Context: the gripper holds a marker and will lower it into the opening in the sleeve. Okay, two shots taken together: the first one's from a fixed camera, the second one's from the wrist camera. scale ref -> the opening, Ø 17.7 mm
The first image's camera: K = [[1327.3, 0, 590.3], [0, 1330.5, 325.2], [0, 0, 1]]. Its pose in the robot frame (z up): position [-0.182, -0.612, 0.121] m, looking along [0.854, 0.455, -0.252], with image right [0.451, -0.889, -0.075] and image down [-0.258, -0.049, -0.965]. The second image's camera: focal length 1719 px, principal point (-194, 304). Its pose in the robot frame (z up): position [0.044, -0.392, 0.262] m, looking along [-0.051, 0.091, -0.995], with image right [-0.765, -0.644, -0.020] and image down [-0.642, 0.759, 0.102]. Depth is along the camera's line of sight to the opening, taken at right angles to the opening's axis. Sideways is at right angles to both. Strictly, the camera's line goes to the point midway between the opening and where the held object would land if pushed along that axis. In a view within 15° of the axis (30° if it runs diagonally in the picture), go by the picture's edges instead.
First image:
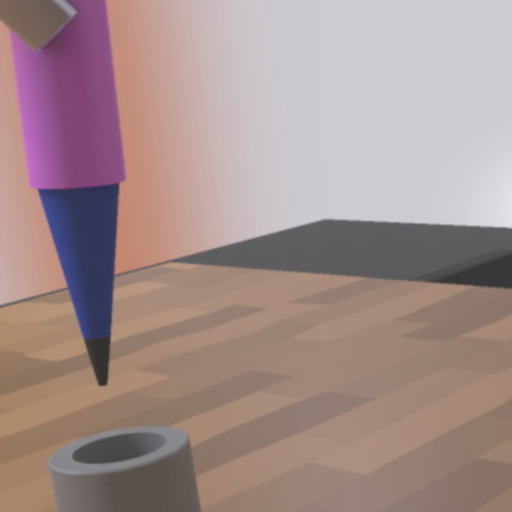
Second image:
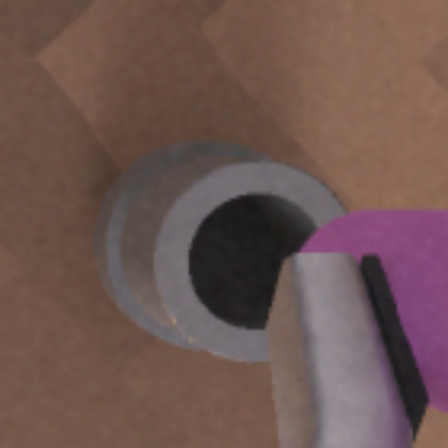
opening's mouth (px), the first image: (119, 447)
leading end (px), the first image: (103, 385)
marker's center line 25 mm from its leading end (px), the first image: (87, 256)
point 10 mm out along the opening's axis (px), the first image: (111, 398)
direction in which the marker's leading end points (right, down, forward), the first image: [0.04, 0.97, 0.22]
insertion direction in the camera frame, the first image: [0.08, 0.96, 0.25]
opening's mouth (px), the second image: (257, 261)
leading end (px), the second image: (282, 278)
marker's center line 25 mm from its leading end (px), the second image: (336, 288)
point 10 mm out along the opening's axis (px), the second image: (276, 267)
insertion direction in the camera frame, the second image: [0.02, -0.10, 0.99]
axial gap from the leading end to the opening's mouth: 12.9 mm
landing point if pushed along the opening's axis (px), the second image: (256, 269)
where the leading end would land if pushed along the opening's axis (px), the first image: (114, 448)
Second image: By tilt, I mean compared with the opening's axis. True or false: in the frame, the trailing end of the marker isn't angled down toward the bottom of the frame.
True
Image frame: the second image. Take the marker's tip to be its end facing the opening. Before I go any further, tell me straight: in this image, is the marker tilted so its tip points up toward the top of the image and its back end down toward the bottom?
No
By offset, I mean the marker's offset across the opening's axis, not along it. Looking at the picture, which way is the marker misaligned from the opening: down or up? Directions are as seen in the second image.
Down
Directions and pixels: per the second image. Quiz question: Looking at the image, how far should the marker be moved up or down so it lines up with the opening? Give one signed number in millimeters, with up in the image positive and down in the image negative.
+1.0 mm
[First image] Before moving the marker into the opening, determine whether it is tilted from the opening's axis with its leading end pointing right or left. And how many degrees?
2.8° left
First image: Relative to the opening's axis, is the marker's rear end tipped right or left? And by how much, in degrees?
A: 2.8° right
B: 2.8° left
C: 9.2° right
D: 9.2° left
A
